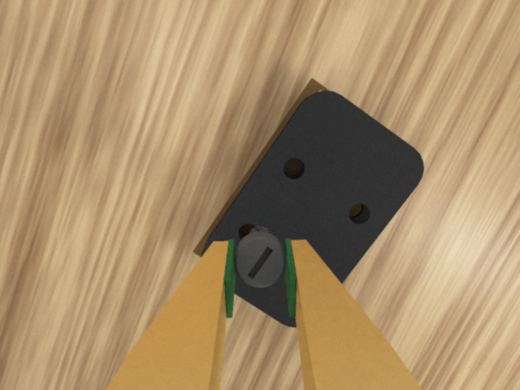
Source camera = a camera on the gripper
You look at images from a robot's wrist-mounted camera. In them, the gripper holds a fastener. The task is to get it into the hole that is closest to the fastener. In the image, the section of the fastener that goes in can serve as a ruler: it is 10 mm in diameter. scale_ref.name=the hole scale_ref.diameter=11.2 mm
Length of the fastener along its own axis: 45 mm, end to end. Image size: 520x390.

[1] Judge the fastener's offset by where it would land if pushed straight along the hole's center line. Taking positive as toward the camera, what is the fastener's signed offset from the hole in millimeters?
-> +6 mm
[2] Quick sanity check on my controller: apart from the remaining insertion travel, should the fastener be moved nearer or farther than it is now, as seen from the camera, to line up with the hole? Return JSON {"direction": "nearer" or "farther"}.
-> {"direction": "farther"}
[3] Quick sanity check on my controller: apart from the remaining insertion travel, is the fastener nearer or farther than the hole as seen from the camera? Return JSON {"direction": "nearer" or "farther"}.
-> {"direction": "nearer"}
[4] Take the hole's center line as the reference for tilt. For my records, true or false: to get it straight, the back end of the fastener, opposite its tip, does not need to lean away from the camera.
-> False
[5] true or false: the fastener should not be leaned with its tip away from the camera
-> true
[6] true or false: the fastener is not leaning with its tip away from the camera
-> false
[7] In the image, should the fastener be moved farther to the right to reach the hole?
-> No
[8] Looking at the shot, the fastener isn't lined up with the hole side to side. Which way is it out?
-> Right
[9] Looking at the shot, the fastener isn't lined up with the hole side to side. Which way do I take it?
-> Left
